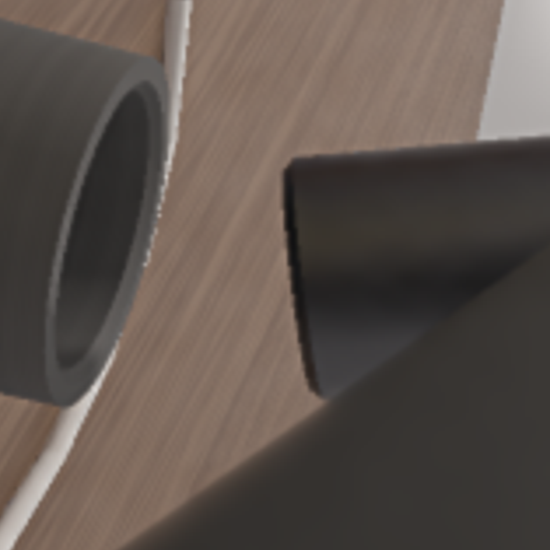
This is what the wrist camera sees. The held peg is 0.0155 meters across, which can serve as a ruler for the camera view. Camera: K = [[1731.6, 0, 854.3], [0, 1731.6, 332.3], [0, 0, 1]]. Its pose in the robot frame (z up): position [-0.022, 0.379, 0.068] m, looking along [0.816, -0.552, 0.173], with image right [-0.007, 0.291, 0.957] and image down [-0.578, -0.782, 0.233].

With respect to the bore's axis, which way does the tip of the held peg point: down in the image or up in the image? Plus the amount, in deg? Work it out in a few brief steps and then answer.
Tip at (297, 280)
10 mm back along its center line: (459, 264)
If it were straight, that would be at (455, 318)
The difference has a component of 53.3 px up in the image
At about 15.58 px/mm, that's 53.3 / 15.58 = 3.4 mm
Its tail end leans asin(3.4 / 10) = 20° that way, so its tip points down in the image
Final answer: 20° down
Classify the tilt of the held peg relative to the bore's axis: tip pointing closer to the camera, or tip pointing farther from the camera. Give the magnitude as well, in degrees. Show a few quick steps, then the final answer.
If it were straight, the held peg would be seen about 82° from end-on
It's seen about 87° from end-on
Its tail end leans 87 - 82 = 5° farther from the camera, so its tip points closer to the camera
Final answer: 5° closer
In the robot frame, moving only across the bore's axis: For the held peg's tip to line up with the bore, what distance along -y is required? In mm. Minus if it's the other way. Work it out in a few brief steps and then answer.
Move down in the image ≈ -0.3 mm, along [-0.60, -0.80, 0.00]
Move farther from the camera ≈ -0.1 mm, along [0.80, -0.60, 0.00]
y: -0.3 × -0.8 + -0.1 × -0.6 = 0.3 mm
Final answer: -0.3
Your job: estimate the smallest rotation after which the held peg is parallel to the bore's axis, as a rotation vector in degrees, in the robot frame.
[14, -15, 0]
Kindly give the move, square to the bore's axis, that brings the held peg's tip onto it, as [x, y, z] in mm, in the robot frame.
[0.1, 0.3, 0.0]
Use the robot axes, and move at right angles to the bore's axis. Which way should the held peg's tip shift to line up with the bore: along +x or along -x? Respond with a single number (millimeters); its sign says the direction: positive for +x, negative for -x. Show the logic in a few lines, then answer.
Move down in the image ≈ -0.3 mm, along [-0.60, -0.80, 0.00]
Move farther from the camera ≈ -0.1 mm, along [0.80, -0.60, 0.00]
x: -0.3 × -0.6 + -0.1 × 0.8 = 0.1 mm
Final answer: 0.1
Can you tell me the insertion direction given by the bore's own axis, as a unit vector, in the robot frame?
[0.00, 0.00, -1.00]
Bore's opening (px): (112, 232)
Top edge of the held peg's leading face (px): (283, 170)
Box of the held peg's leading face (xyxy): [281, 170, 312, 390]
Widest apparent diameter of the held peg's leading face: 222 px
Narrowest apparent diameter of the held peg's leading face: 14 px
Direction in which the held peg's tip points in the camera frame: [-0.96, 0.11, -0.24]
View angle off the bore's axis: 77°
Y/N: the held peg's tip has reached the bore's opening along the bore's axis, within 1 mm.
No
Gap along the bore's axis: 11.3 mm
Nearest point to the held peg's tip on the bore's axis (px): (298, 276)
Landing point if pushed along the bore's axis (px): (111, 237)
